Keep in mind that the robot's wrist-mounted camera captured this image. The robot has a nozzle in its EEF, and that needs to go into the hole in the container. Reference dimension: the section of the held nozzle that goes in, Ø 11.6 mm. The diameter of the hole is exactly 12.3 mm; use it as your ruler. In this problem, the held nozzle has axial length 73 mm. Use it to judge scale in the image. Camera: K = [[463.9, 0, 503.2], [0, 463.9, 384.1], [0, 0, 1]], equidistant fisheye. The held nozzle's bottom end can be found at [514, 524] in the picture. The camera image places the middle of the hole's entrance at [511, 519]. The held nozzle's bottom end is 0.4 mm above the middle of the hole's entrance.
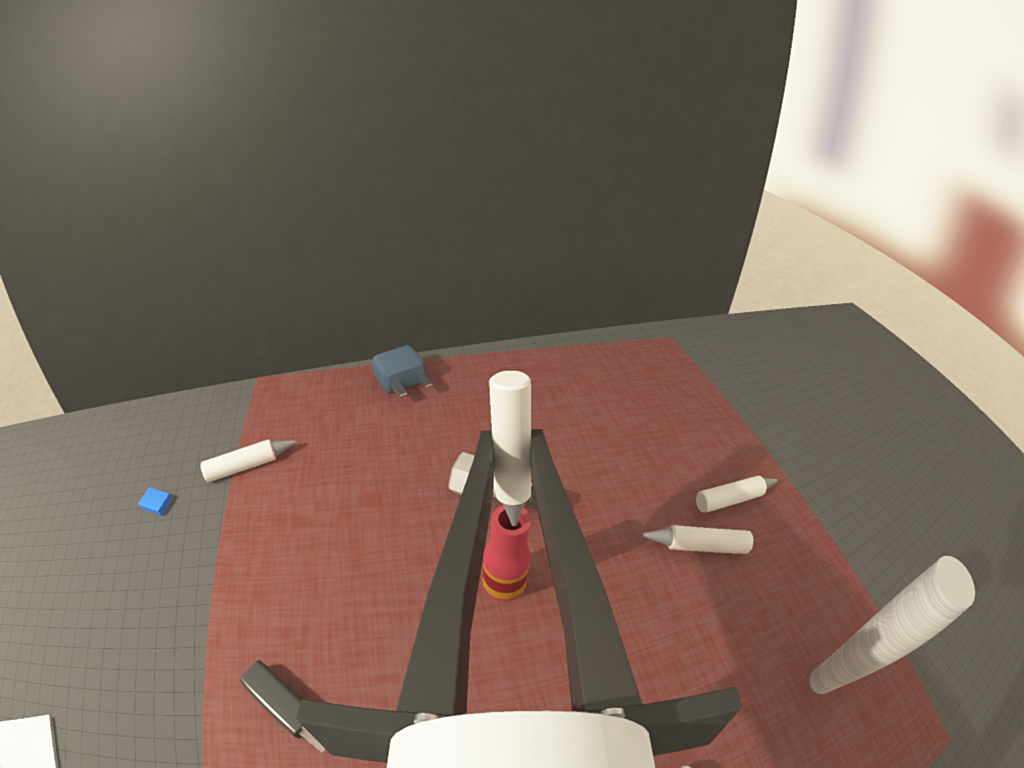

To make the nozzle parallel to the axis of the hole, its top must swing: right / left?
right

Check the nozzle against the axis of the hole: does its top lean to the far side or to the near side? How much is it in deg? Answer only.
11° to the far side

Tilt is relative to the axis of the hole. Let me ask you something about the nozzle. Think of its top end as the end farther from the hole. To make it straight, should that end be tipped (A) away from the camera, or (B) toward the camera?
B

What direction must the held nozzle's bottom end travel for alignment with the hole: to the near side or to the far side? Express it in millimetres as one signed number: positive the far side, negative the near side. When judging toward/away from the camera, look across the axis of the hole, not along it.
3

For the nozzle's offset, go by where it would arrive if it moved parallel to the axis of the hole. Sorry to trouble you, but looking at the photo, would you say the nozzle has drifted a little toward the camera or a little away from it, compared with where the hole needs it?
toward

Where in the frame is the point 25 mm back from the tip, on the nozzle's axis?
[513, 481]

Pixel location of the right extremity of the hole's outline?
[524, 520]

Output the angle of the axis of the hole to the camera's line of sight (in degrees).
35

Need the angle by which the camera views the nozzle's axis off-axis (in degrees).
46

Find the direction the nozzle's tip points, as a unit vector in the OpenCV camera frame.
[0.03, 0.89, 0.45]

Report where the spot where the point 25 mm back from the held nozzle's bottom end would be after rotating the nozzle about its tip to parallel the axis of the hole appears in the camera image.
[518, 490]

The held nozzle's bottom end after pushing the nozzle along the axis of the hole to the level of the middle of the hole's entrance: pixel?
[514, 524]

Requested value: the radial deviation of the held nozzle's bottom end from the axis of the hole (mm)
3
